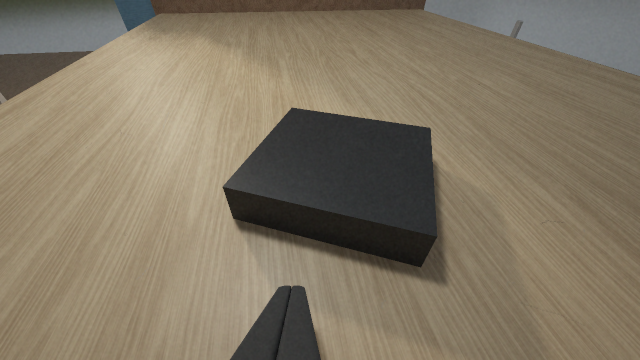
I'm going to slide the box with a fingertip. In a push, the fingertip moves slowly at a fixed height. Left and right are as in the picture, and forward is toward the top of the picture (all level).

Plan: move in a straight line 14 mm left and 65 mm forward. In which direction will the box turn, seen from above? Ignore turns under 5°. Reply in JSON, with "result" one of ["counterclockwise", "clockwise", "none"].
{"result": "clockwise"}
